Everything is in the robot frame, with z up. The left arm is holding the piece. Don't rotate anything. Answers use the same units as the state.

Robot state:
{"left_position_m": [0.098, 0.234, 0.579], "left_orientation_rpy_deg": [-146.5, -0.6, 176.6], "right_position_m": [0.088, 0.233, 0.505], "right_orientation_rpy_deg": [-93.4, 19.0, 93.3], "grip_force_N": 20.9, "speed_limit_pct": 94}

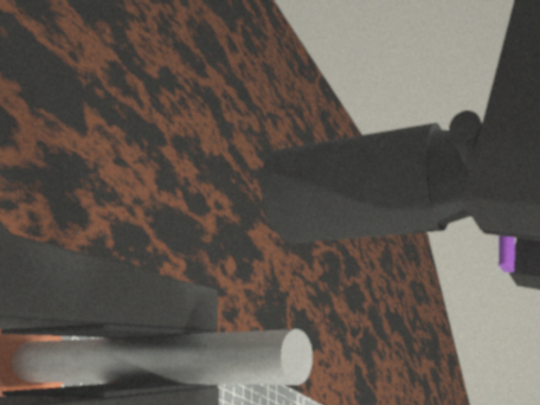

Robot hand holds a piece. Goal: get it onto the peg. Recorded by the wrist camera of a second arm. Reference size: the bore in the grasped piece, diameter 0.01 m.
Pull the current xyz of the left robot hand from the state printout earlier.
[0.098, 0.234, 0.579]
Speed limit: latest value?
94%
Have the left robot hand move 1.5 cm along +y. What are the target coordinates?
[0.098, 0.249, 0.579]
